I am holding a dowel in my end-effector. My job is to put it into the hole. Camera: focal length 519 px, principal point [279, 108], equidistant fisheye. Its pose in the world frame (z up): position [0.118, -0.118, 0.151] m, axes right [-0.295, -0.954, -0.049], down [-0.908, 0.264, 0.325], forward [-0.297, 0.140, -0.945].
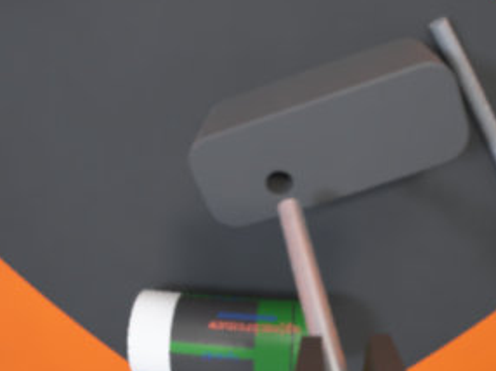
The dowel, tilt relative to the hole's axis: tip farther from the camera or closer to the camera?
Closer
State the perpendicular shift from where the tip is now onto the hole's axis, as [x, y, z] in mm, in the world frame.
[1.9, 2.3, 0.0]
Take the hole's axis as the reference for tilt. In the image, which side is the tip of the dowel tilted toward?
Left
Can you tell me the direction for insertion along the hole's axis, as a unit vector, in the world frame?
[0.00, 0.00, -1.00]
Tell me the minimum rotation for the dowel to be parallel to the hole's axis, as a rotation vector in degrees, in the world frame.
[-7, 27, 0]
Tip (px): [288, 205]
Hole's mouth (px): [279, 183]
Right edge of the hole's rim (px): [293, 184]
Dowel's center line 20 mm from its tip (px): [307, 276]
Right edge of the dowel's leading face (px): [300, 204]
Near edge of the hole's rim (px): [280, 171]
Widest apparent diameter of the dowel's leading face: 23 px
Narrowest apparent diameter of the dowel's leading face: 13 px
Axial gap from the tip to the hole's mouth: 0.0096 m
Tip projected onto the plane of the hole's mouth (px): [290, 187]
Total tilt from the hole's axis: 28°
